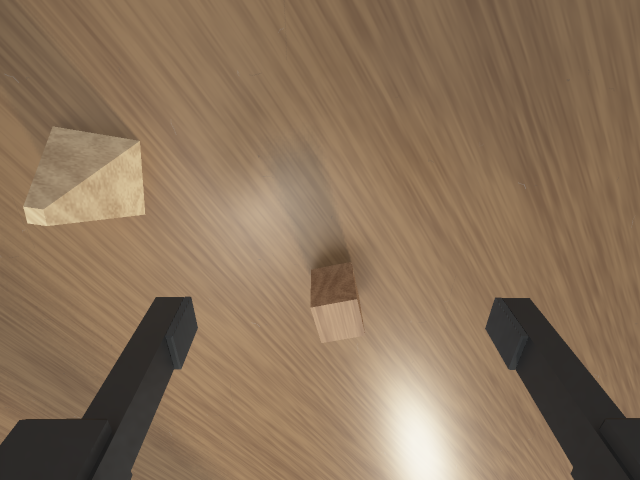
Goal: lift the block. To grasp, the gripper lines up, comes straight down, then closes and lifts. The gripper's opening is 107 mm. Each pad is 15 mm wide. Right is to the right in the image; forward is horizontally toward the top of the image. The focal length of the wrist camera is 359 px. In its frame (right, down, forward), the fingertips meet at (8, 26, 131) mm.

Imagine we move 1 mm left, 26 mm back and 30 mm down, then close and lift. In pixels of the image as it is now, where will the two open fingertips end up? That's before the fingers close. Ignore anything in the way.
(220, 311) and (447, 312)

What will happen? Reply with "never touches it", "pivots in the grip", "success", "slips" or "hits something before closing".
never touches it

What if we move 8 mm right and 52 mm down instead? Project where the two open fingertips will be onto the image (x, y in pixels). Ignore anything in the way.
(244, 240) and (462, 241)

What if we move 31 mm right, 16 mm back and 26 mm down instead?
(286, 300) and (523, 301)
